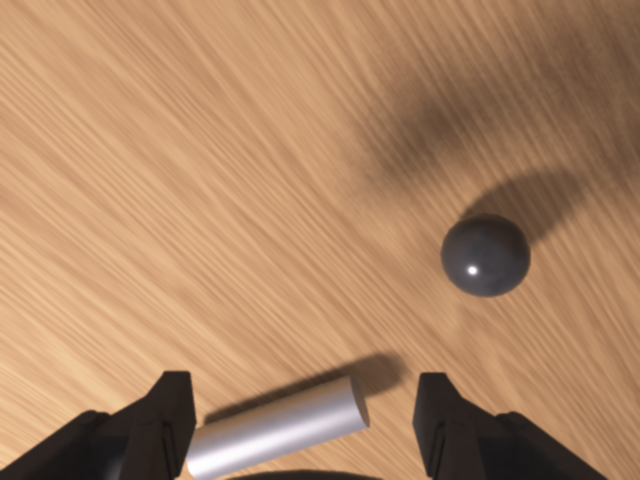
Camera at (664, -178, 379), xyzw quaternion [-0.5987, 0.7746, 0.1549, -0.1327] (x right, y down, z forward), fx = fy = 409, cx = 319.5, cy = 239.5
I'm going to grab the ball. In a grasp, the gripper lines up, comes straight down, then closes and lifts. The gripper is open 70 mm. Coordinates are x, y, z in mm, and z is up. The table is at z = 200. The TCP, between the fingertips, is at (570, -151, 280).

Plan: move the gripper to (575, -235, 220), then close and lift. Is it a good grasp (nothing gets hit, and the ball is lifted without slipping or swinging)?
Yes

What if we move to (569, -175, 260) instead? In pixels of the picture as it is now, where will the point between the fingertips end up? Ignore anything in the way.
(371, 344)

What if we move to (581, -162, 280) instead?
(331, 364)

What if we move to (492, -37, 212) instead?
(148, 451)

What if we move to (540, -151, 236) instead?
(324, 374)

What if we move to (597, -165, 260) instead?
(325, 284)

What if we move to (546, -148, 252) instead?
(314, 392)

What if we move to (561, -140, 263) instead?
(282, 387)

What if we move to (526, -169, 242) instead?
(372, 398)
